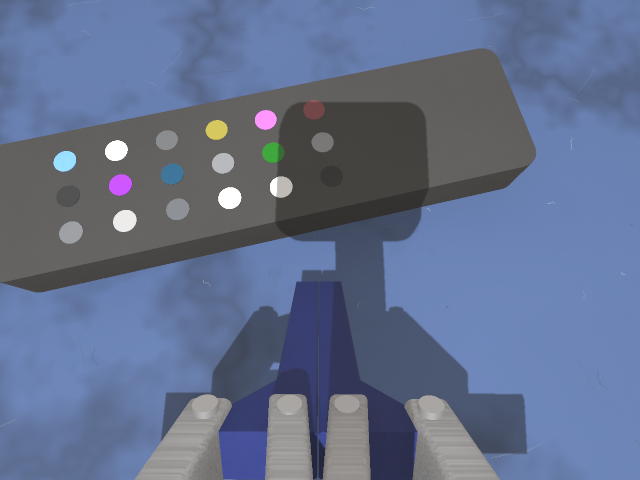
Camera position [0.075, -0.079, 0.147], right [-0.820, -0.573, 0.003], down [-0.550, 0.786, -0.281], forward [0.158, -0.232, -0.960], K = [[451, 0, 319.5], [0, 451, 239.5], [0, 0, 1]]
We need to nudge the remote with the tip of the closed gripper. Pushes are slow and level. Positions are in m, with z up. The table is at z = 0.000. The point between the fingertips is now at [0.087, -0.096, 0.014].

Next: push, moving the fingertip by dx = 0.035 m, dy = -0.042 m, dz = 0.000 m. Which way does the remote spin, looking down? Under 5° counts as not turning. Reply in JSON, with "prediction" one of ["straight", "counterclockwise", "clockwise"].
{"prediction": "counterclockwise"}
